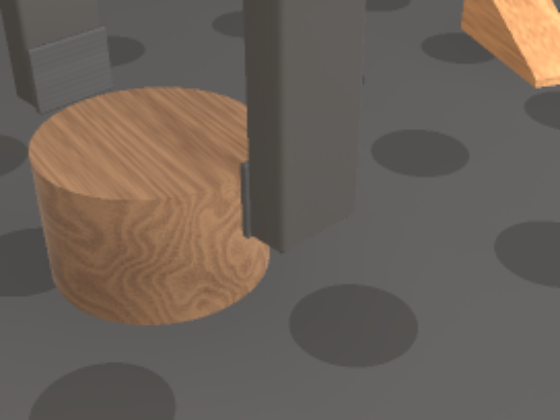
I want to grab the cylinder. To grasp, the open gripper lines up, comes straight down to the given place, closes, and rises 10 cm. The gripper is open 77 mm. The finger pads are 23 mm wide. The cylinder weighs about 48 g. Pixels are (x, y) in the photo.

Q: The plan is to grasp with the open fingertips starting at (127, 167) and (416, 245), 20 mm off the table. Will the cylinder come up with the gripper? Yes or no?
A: No
